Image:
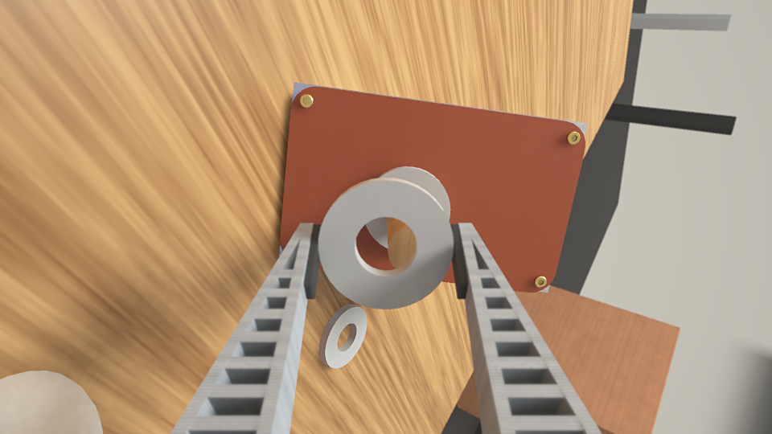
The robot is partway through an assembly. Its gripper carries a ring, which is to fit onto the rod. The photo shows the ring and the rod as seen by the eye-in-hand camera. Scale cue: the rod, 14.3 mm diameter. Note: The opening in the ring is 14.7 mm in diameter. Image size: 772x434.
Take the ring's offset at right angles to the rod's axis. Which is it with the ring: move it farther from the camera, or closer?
Move it farther from the camera, 6.4 mm.

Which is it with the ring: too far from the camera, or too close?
Too close to the camera, 6.4 mm.

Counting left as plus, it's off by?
7.0 mm

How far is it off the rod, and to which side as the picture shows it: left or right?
7.0 mm to the left
